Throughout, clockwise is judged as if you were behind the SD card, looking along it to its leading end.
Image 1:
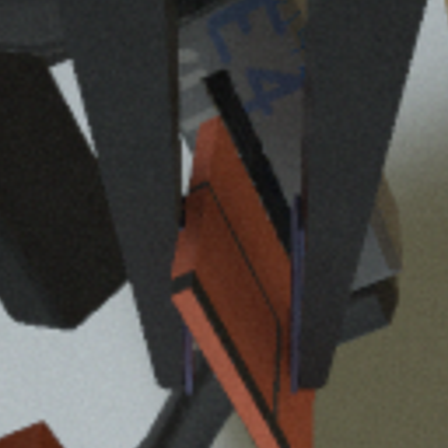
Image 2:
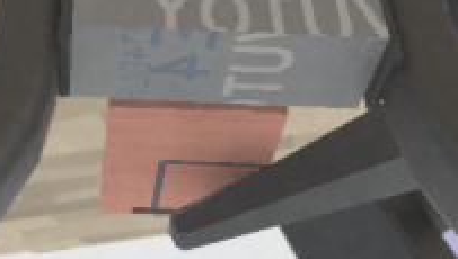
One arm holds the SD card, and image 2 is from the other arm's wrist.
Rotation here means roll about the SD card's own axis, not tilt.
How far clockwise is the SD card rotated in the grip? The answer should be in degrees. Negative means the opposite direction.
-26

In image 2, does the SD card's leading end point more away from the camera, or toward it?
Toward
